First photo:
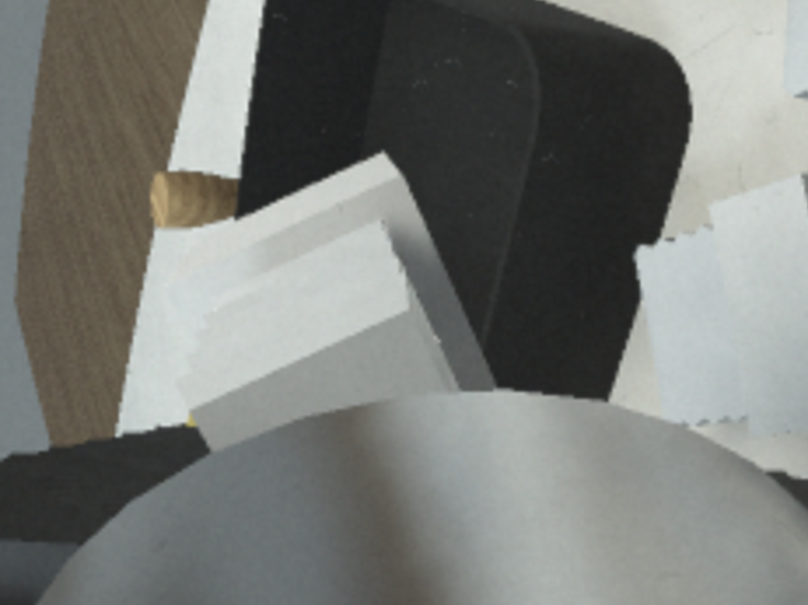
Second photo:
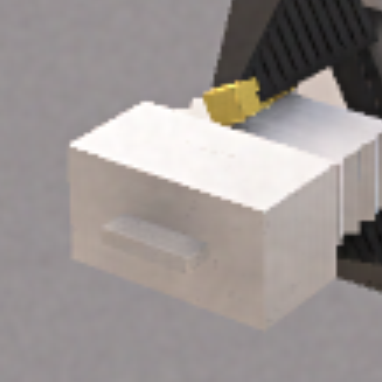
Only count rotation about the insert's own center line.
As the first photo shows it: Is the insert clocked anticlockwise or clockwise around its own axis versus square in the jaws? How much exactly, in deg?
27.9° anticlockwise
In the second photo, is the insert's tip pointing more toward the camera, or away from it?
toward
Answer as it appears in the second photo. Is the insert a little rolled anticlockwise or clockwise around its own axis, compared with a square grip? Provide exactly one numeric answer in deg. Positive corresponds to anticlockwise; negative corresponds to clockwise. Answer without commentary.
-27.9
